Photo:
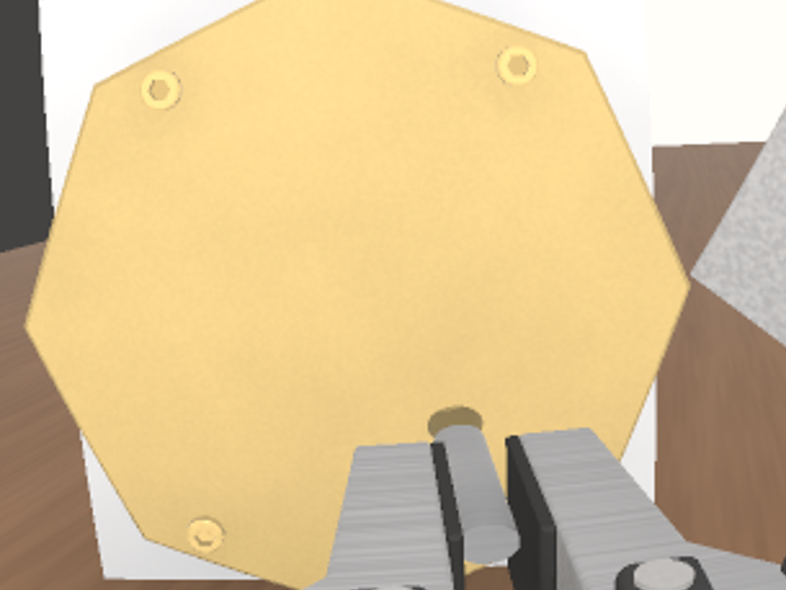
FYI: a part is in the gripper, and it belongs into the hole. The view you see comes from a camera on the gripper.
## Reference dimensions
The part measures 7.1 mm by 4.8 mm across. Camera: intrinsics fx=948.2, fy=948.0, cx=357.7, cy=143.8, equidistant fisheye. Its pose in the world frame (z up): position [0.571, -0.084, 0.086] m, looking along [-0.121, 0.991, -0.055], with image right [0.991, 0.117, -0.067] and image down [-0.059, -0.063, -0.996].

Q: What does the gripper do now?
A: It's lined up and straight, so slide it straight in.
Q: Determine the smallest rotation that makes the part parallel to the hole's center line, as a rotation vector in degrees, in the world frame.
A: [0, 0, -1]
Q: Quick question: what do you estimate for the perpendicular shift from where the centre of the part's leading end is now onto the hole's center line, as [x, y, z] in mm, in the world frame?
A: [0.0, 0.0, 0.1]
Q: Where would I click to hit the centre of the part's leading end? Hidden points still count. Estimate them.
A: (459, 440)
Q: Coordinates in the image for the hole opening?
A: (455, 424)
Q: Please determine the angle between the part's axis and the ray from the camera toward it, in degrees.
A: 22
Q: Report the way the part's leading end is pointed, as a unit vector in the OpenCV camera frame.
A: [0.00, -0.06, 1.00]
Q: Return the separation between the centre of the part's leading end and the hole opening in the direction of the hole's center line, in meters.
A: 0.006
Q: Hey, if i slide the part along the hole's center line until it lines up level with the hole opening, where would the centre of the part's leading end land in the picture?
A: (455, 425)
